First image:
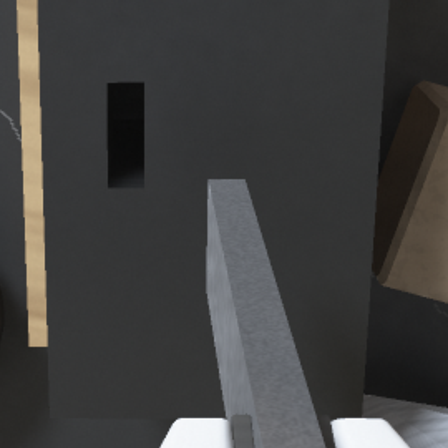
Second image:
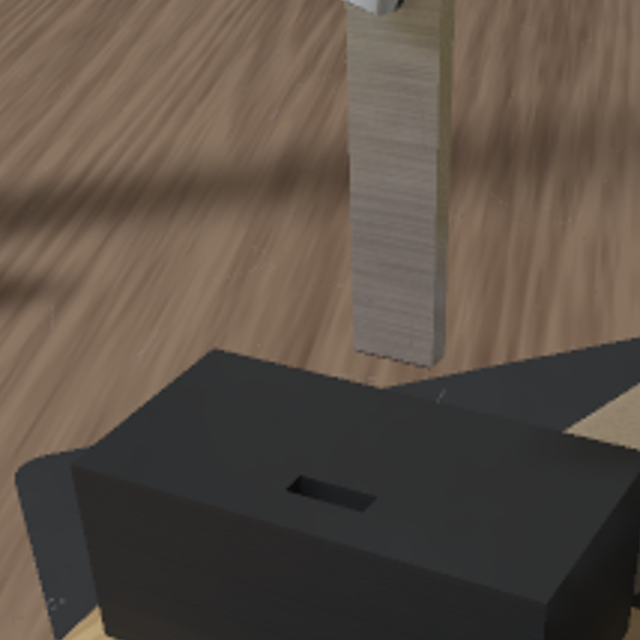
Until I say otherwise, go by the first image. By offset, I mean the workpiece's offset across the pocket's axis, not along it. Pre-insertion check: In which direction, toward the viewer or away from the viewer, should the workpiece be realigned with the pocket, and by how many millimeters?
Toward the viewer, 7.7 mm
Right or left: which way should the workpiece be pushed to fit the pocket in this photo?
It should be pushed to the left.
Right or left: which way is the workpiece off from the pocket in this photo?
It's off to the right.
